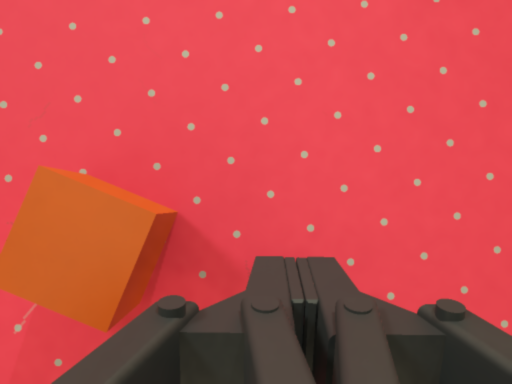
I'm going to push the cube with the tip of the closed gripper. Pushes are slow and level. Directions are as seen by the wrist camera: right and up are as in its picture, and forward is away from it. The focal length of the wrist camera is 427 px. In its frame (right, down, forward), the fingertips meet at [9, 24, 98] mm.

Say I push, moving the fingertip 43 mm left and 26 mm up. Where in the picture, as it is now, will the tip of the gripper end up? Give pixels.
[105, 181]

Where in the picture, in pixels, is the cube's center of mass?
[95, 242]

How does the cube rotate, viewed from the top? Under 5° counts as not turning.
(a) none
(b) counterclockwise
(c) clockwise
b
